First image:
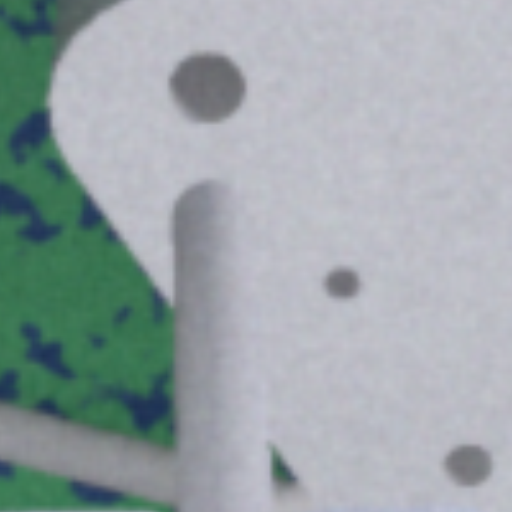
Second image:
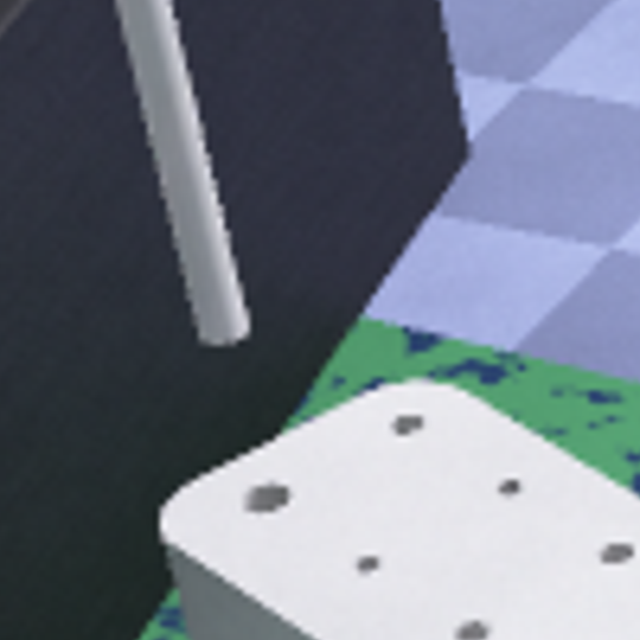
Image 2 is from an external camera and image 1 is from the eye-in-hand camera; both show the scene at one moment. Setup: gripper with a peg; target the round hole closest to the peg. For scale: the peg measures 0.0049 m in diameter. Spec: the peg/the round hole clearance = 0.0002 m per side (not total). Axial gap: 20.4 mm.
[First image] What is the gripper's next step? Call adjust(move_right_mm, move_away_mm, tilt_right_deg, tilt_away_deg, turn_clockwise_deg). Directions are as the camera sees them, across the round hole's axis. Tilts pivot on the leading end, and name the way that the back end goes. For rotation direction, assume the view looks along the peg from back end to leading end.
adjust(0.1, 0.0, 0, 0, 0)
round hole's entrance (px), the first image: (206, 88)
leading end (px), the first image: (212, 216)
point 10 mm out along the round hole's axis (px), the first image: (209, 147)
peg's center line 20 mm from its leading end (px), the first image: (219, 374)
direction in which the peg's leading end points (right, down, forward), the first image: [0.02, -0.49, 0.87]
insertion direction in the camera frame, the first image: [0.02, -0.48, 0.88]
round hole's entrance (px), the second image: (265, 498)
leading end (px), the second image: (223, 331)
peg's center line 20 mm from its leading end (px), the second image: (181, 159)
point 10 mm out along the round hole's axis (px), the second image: (245, 417)
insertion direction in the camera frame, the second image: [0.06, 0.76, 0.64]
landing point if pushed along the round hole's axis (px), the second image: (264, 499)
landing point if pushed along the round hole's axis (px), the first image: (205, 88)
